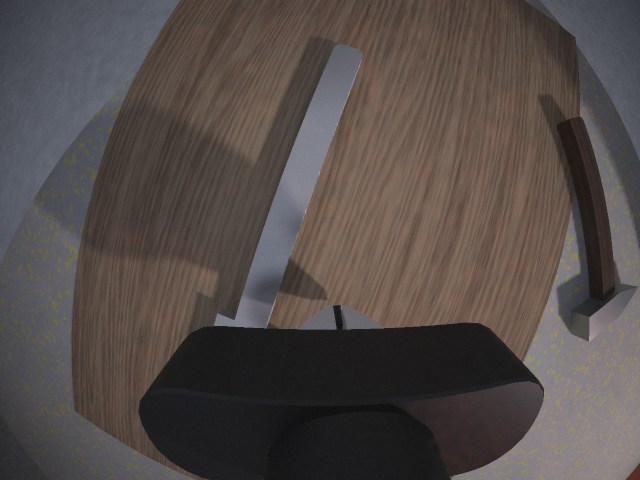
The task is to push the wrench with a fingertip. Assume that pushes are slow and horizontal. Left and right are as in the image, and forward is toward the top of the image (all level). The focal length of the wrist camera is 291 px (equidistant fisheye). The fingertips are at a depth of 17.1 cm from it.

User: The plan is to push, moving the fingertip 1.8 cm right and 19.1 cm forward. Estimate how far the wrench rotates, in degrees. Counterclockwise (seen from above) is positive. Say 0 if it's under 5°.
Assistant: 0

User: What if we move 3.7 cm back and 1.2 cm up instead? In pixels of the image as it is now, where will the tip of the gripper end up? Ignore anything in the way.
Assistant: (336, 372)

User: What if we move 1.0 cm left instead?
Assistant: (318, 308)

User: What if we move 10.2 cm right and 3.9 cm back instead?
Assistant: (478, 353)

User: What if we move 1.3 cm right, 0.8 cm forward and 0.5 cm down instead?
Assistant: (357, 293)
